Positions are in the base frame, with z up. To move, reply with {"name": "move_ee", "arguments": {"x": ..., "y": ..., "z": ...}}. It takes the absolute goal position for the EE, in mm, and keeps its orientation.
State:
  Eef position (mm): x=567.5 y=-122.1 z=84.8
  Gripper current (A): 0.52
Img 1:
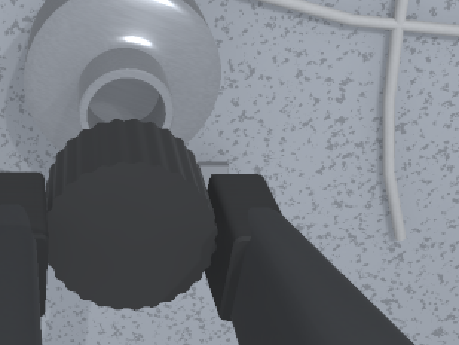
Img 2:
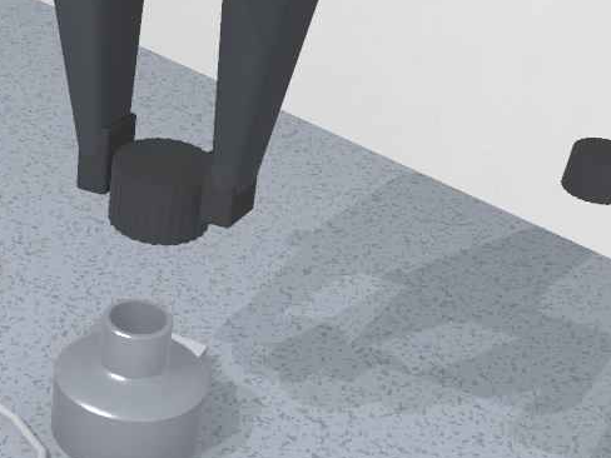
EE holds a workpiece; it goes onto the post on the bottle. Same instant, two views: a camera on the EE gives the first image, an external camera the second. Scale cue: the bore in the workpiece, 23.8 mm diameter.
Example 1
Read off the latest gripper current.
0.52 A
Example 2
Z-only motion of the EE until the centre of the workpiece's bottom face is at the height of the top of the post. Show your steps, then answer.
Now at x=567.5 y=-122.1 z=84.8
Move by x=0.0 y=0.0 z=-35.2
x: 567.5 + 0.0 = 567.5
y: -122.1 + 0.0 = -122.1
z: 84.8 - 35.2 = 49.6
So: {"name": "move_ee", "arguments": {"x": 567.5, "y": -122.1, "z": 49.6}}
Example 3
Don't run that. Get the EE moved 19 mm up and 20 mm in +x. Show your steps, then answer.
Now at x=567.5 y=-122.1 z=84.8
Move by x=20.0 y=0.0 z=19.0
x: 567.5 + 20.0 = 587.5
y: -122.1 + 0.0 = -122.1
z: 84.8 + 19.0 = 103.8
So: {"name": "move_ee", "arguments": {"x": 587.5, "y": -122.1, "z": 103.8}}
